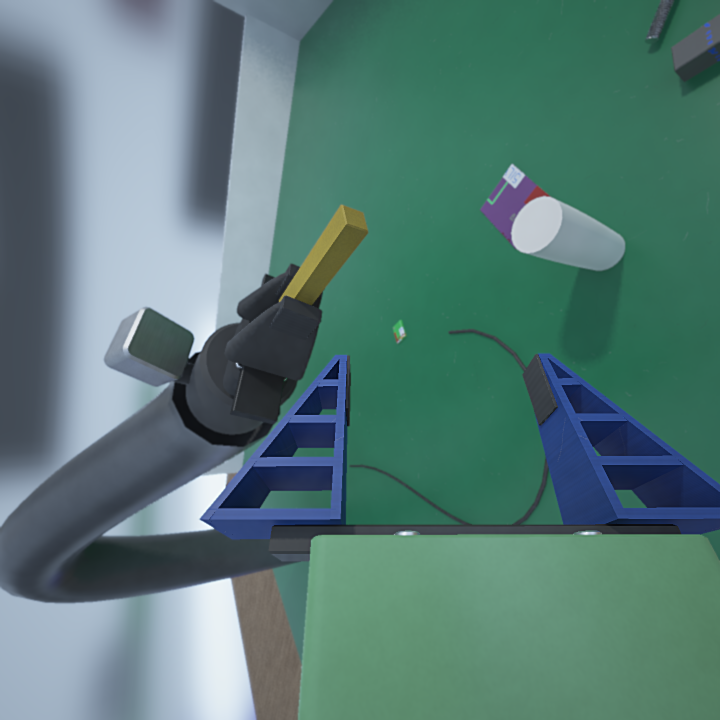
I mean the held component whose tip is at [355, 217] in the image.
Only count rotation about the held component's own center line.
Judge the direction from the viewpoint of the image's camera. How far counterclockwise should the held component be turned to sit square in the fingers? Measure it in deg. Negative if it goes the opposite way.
-15
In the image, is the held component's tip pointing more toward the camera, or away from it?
toward
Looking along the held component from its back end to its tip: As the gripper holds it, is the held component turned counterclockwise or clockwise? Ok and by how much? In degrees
clockwise, 15°
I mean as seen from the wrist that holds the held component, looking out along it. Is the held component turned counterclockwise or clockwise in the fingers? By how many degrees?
clockwise, 15°
